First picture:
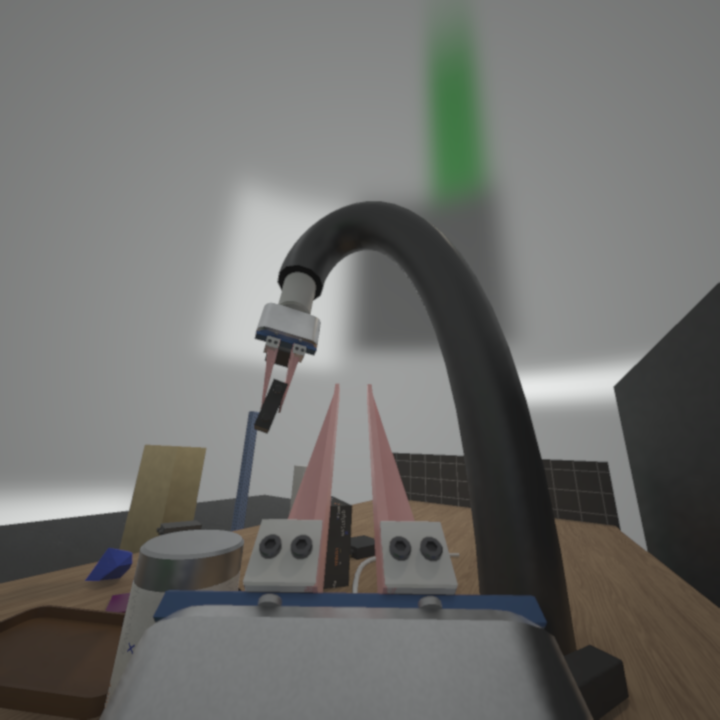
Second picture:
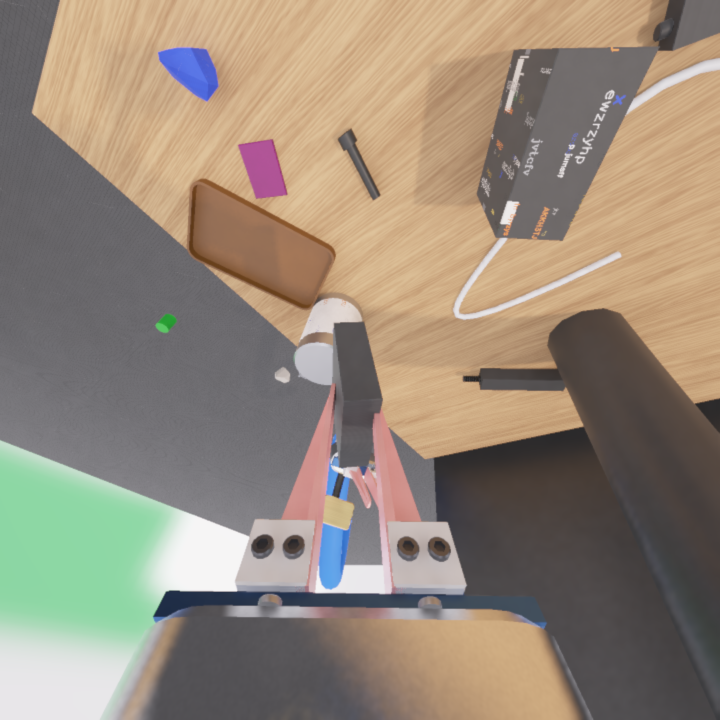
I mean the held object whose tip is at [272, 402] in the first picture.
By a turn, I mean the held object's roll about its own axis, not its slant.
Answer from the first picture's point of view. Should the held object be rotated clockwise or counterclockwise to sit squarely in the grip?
counterclockwise
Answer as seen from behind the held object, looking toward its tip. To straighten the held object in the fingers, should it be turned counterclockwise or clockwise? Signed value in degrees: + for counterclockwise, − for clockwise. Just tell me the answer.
-8
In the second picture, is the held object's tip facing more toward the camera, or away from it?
away
